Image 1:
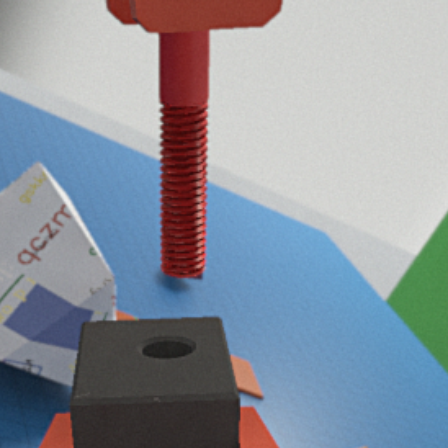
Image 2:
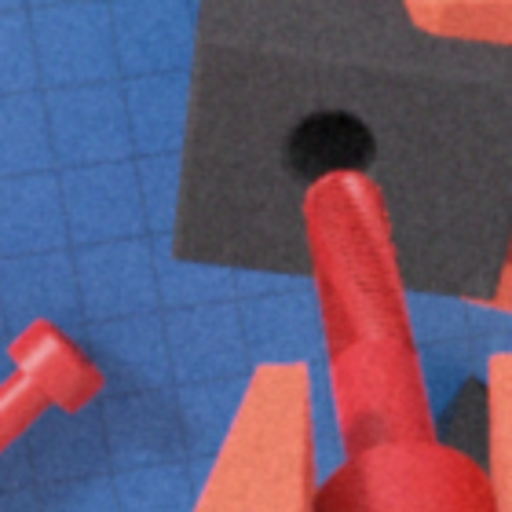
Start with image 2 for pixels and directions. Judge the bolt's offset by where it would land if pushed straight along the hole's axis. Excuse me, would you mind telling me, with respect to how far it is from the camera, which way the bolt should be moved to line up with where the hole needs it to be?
Farther from the camera

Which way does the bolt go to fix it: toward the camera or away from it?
Away from the camera, 2.3 mm.

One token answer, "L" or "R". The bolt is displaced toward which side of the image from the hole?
R

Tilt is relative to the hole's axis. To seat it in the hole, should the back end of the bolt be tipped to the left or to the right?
left
